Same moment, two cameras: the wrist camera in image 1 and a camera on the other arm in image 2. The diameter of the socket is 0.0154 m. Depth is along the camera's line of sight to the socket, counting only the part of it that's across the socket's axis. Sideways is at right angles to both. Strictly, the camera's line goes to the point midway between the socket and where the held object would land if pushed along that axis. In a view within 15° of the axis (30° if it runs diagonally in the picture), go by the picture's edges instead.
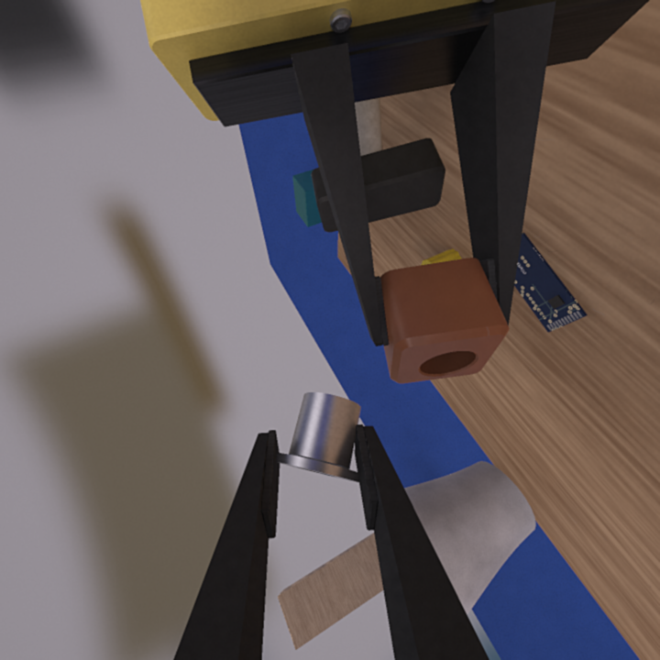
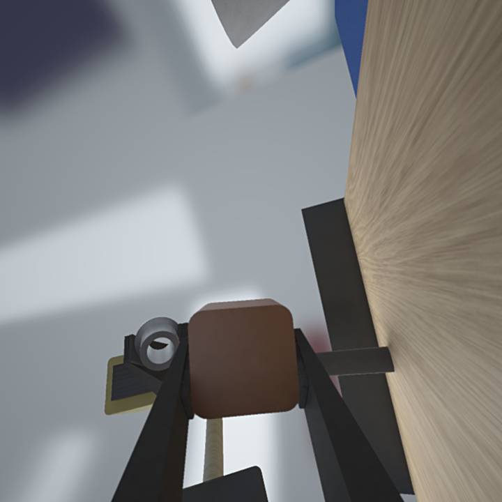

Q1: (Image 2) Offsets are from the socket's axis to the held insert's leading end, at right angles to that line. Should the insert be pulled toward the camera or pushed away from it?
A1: pulled
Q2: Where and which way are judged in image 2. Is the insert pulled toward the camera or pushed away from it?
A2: pushed
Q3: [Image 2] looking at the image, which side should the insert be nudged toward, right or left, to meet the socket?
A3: right
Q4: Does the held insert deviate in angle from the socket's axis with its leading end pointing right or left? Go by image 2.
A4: right
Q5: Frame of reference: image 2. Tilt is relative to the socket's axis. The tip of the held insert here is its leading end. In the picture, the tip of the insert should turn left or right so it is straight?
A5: left
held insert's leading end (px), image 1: (332, 401)
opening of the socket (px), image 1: (447, 364)
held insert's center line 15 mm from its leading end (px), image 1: (318, 462)
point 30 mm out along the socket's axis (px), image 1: (484, 479)
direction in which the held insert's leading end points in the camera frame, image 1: [0.22, -0.89, 0.40]
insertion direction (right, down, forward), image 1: [-0.09, -0.86, 0.51]
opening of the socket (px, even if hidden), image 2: (245, 332)
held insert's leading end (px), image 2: (160, 350)
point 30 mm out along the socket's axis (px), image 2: (243, 319)
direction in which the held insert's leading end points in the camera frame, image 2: [0.36, -0.05, -0.93]
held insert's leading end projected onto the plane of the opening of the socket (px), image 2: (153, 357)
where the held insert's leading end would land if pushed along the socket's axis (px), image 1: (329, 372)
